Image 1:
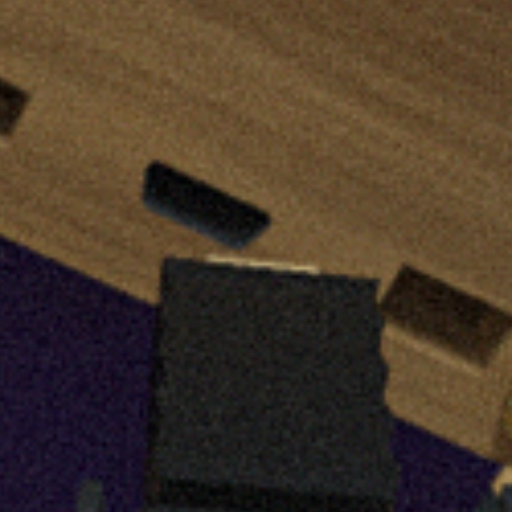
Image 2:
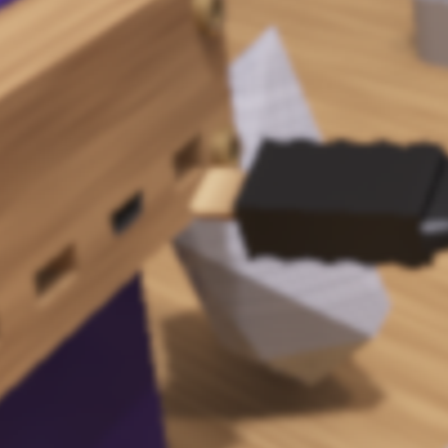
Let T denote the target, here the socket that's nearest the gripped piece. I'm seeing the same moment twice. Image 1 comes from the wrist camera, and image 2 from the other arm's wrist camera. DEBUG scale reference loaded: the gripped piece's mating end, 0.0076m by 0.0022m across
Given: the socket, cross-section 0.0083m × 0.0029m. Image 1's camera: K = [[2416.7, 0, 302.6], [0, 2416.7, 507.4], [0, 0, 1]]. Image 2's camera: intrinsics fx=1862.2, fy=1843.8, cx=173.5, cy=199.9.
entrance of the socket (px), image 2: (127, 214)
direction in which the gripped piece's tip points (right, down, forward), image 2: [-0.91, -0.04, 0.42]
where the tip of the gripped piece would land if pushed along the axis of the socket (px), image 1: (262, 215)
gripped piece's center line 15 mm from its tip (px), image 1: (263, 406)
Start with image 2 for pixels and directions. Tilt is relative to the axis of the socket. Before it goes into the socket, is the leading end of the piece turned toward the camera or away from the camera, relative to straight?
toward
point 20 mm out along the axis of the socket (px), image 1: (189, 366)
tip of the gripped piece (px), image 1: (260, 275)
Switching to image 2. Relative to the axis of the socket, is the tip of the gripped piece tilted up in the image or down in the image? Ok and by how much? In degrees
down, 1 degree
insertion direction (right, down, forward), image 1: [0.00, -0.55, 0.84]
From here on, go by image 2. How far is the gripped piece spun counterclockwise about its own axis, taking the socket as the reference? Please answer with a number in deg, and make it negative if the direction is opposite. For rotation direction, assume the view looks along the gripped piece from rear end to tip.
20
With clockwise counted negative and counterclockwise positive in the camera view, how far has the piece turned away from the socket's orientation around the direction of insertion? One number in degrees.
+20°
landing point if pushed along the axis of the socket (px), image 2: (139, 192)
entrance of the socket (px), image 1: (202, 208)
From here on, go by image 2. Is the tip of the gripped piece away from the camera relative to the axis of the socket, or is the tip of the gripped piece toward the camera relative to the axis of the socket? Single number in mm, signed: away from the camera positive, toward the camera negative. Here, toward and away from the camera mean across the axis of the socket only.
2.8
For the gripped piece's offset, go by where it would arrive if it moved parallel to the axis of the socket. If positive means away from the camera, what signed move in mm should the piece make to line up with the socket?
-2.8 mm
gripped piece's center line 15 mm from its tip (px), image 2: (320, 200)
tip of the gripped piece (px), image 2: (200, 195)
